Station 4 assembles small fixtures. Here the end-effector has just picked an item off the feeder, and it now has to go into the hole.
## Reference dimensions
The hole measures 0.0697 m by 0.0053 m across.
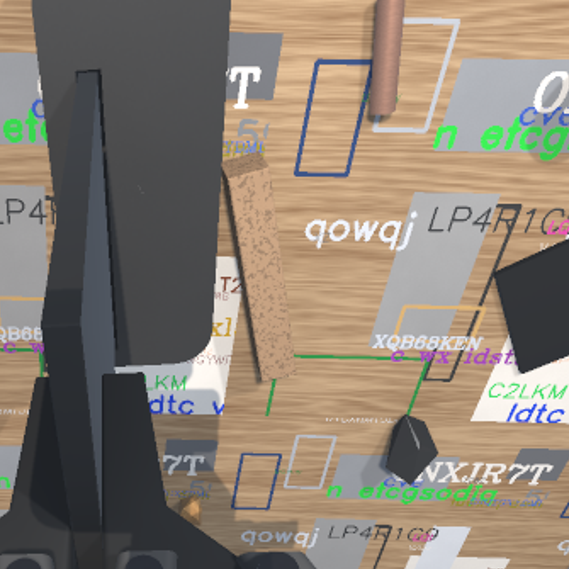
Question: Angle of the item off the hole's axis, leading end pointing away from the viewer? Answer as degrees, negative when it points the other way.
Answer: 0
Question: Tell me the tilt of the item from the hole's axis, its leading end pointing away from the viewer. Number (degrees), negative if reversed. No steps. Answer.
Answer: 0
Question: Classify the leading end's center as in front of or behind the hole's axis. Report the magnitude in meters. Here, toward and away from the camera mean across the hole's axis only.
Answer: in front, 0.0007 m
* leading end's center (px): (99, 231)
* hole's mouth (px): (99, 231)
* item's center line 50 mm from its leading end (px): (95, 354)
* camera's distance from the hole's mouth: 16.1 cm
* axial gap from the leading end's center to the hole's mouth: 0.0014 m
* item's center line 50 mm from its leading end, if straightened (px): (95, 354)
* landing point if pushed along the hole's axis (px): (99, 228)
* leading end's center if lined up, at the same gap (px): (99, 233)
